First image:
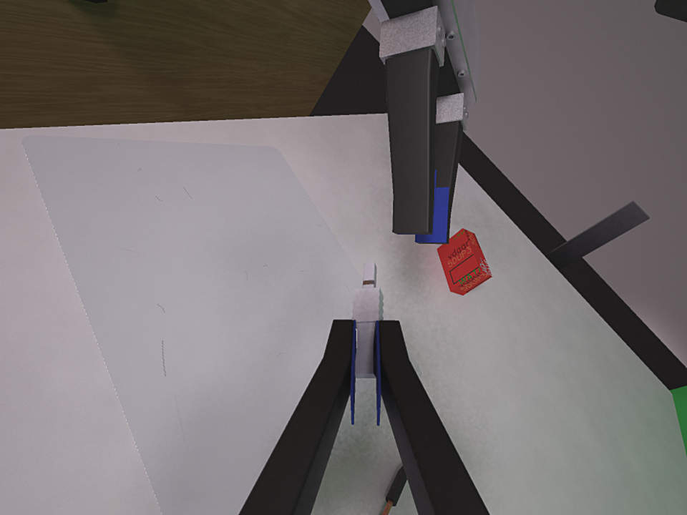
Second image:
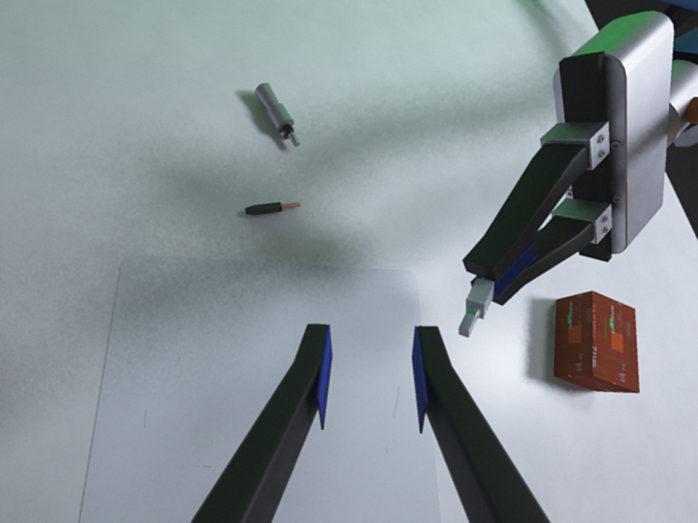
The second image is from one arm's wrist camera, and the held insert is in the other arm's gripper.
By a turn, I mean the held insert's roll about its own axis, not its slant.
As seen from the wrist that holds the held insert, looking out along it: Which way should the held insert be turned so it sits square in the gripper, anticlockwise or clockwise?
Clockwise
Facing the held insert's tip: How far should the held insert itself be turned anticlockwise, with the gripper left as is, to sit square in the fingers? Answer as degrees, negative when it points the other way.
14
